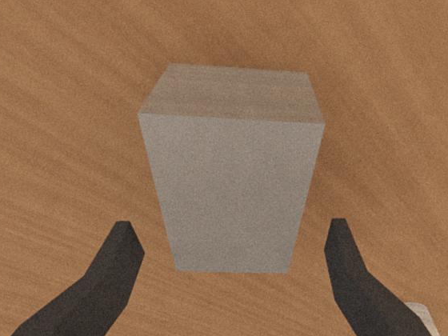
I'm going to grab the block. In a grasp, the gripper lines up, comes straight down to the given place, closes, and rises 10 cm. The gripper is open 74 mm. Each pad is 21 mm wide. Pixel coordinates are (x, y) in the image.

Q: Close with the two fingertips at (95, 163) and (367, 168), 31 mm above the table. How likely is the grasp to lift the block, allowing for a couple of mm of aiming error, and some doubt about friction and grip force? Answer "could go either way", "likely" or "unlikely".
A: could go either way
